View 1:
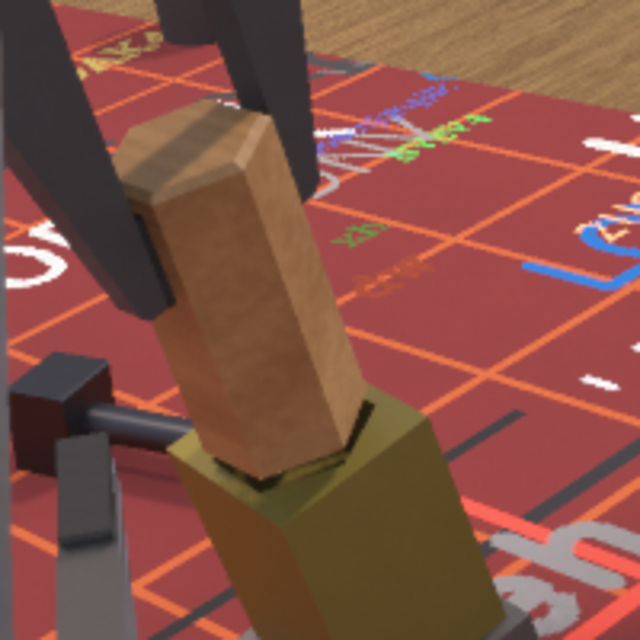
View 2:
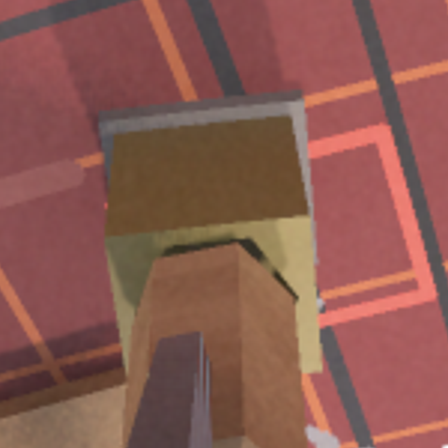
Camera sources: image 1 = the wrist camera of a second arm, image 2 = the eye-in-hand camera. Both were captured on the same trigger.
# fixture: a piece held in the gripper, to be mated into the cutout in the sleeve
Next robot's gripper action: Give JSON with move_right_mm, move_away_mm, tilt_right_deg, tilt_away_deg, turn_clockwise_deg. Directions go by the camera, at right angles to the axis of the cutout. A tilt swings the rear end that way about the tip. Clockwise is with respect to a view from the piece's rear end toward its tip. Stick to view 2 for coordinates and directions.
{"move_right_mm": 0.7, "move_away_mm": 0.7, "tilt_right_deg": 1, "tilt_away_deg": -2, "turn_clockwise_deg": 6}
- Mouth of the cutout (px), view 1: [293, 433]
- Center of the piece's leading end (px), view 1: [287, 427]
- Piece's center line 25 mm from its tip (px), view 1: [236, 292]
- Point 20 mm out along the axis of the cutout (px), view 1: [247, 328]
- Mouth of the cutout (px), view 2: [216, 306]
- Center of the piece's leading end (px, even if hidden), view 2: [212, 308]
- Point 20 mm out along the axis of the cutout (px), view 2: [219, 374]
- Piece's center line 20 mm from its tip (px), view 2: [212, 382]
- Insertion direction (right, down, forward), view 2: [-0.02, -0.58, 0.81]
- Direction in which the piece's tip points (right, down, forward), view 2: [0.00, -0.62, 0.79]
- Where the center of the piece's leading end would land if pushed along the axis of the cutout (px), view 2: [211, 302]
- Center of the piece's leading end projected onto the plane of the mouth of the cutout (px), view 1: [292, 437]
